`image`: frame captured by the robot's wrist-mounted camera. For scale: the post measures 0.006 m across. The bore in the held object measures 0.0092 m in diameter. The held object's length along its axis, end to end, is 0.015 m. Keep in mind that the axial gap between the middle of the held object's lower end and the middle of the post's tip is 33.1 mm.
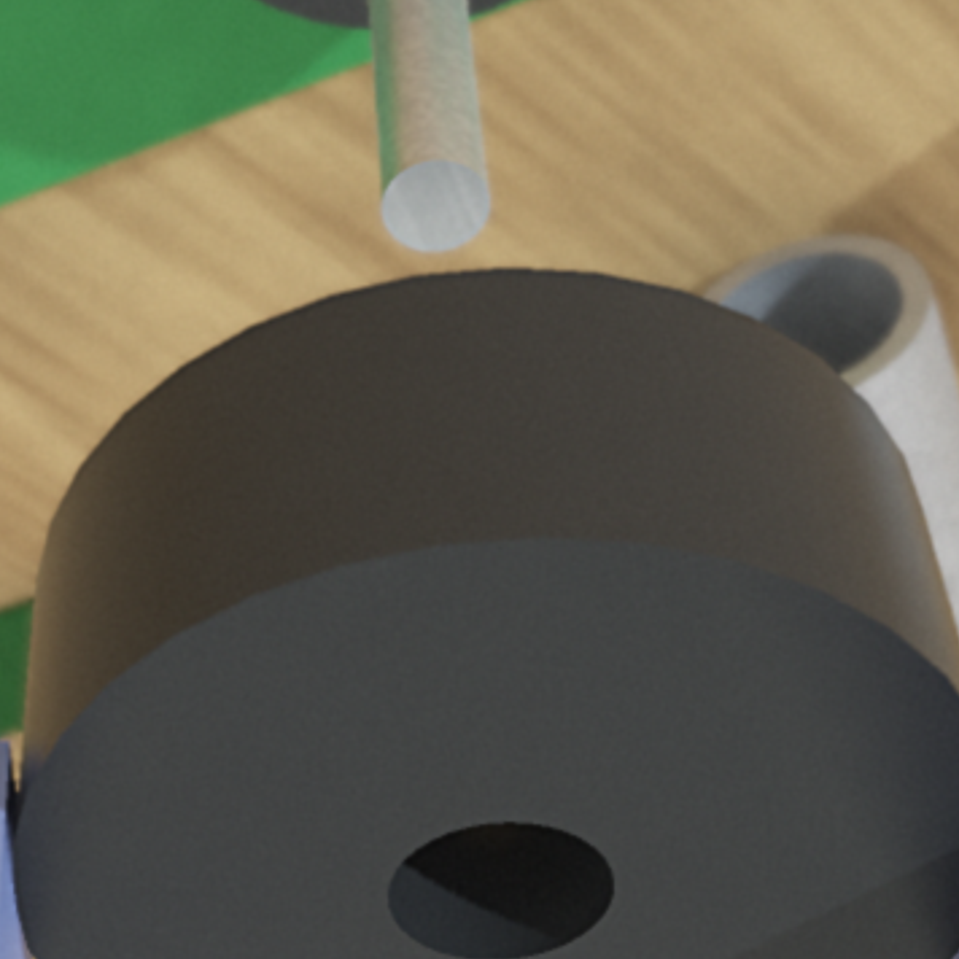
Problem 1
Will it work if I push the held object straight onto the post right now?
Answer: Yes. It's lined up and straight, so guide it straight on.
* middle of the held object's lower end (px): (474, 621)
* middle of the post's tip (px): (435, 207)
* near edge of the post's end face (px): (431, 160)
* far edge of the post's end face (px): (439, 251)
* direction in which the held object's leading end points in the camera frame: [0.01, -0.75, 0.66]
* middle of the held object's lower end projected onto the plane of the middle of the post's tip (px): (436, 197)
